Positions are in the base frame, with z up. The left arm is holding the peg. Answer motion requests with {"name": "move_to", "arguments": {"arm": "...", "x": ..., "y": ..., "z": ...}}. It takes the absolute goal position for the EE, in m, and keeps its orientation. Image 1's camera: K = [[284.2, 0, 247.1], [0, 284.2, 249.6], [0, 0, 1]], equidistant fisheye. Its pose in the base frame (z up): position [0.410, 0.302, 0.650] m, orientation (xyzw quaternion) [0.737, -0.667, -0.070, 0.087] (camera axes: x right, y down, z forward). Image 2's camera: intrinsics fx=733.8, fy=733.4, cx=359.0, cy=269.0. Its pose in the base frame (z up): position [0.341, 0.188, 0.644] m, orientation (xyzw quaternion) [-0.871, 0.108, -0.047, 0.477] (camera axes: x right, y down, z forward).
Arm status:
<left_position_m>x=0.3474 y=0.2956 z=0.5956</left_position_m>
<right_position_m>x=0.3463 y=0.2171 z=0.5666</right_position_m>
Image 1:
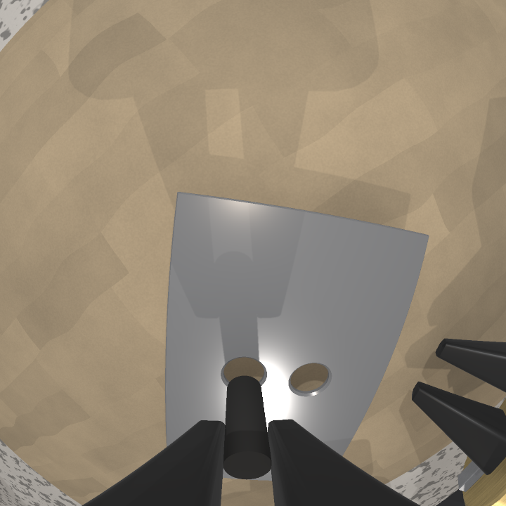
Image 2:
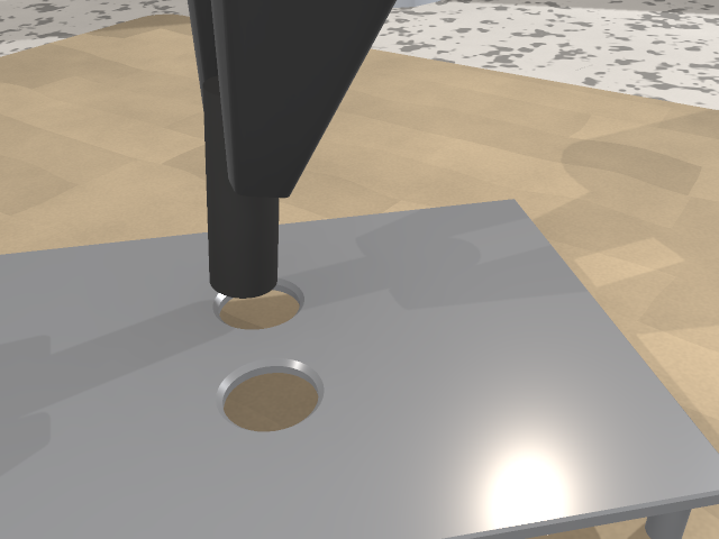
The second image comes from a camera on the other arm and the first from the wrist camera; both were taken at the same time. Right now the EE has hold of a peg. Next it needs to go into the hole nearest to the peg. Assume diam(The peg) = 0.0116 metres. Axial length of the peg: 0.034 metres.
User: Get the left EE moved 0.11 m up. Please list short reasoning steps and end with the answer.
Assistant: Now at x=0.3474 y=0.2956 z=0.5956
Move by x=0.0000 y=0.0000 z=0.1100
x: 0.3474 + 0.0000 = 0.3474
y: 0.2956 + 0.0000 = 0.2956
z: 0.5956 + 0.1100 = 0.7056
=> {"name": "move_to", "arguments": {"arm": "left", "x": 0.3474, "y": 0.2956, "z": 0.7056}}

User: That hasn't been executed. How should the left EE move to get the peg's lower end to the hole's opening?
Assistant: {"name": "move_to", "arguments": {"arm": "left", "x": 0.3495, "y": 0.2959, "z": 0.5903}}
